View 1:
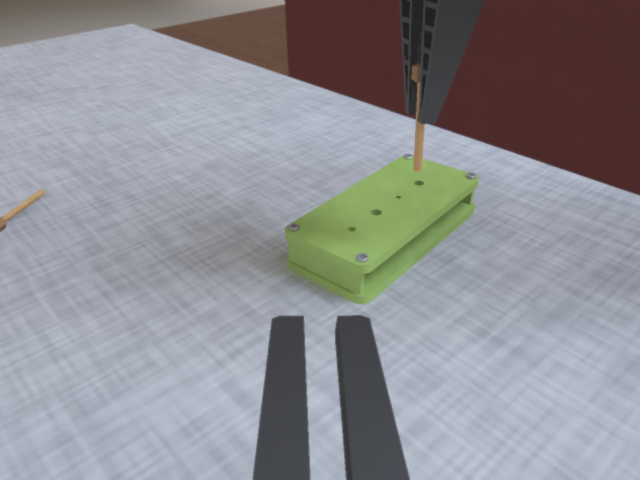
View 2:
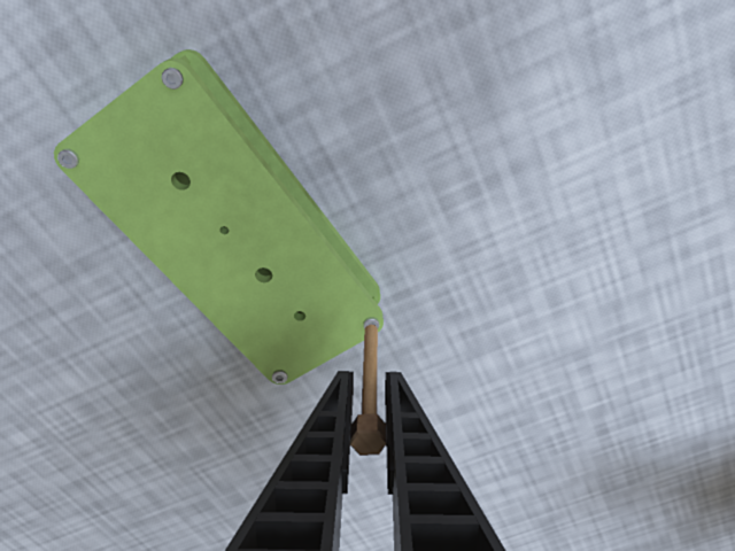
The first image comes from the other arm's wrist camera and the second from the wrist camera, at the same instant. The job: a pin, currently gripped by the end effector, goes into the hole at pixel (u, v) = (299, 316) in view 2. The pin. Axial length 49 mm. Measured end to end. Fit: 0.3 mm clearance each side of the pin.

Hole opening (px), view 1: (351, 229)
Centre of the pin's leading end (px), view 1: (417, 170)
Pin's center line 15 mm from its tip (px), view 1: (419, 140)
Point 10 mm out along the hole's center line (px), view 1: (351, 213)
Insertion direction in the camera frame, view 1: [0.02, 0.84, 0.55]
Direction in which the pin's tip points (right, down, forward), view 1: [0.03, 0.87, 0.50]
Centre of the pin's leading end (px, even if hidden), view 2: (371, 329)
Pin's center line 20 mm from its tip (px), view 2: (370, 369)
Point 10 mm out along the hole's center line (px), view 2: (298, 330)
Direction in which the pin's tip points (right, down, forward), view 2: [0.01, -0.49, 0.87]
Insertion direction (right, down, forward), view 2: [-0.05, -0.50, 0.87]
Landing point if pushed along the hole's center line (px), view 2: (365, 263)
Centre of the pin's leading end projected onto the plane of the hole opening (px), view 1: (411, 247)
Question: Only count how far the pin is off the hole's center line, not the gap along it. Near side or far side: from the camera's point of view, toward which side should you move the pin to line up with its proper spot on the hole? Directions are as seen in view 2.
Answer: Far side
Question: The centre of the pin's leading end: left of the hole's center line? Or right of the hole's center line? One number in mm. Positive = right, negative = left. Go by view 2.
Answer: 25
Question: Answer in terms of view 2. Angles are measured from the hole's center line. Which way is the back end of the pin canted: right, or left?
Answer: It's canted left.
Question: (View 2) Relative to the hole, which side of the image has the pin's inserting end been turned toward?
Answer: Right
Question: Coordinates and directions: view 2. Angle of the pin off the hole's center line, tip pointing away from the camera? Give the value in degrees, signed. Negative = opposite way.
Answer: 0
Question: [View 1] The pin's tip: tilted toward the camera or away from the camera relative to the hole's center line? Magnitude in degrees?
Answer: 3 deg toward
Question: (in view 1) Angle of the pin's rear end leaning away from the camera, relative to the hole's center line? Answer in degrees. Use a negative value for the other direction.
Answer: 3
